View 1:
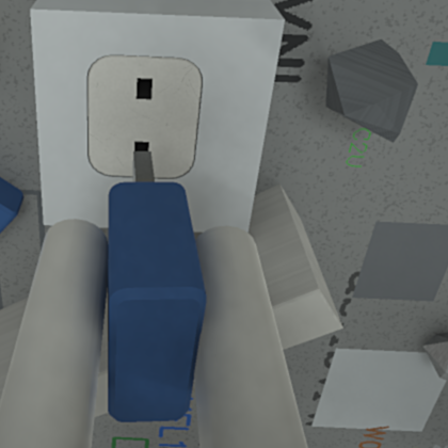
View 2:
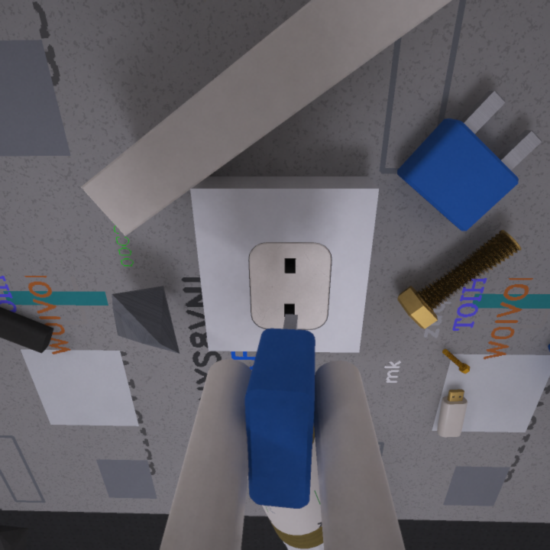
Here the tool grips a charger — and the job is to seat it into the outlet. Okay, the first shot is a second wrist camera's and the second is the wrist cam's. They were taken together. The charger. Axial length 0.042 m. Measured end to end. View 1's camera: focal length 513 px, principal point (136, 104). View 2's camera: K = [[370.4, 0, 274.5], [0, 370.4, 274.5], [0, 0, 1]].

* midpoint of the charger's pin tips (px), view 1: (139, 198)
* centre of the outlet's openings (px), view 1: (142, 120)
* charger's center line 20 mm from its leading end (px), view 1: (145, 263)
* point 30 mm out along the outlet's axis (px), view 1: (140, 177)
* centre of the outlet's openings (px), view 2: (289, 288)
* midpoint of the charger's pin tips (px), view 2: (291, 350)
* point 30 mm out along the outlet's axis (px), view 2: (290, 329)
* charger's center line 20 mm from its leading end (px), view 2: (286, 391)
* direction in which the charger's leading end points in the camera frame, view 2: [0.11, -0.40, 0.91]
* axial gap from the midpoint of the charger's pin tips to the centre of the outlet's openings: 40 mm
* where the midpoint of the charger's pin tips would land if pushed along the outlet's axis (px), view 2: (290, 291)
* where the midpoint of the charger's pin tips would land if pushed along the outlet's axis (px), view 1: (142, 117)
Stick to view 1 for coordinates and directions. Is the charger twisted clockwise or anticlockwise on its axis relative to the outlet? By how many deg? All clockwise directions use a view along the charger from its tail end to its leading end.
0°
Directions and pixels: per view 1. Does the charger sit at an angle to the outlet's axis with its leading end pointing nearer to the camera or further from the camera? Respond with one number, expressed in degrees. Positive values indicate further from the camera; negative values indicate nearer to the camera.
-4
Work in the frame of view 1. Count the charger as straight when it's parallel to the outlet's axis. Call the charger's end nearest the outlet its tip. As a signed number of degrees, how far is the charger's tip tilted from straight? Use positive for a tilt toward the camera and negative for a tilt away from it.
+4°
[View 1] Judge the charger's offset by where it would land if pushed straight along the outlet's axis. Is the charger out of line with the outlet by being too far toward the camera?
Yes
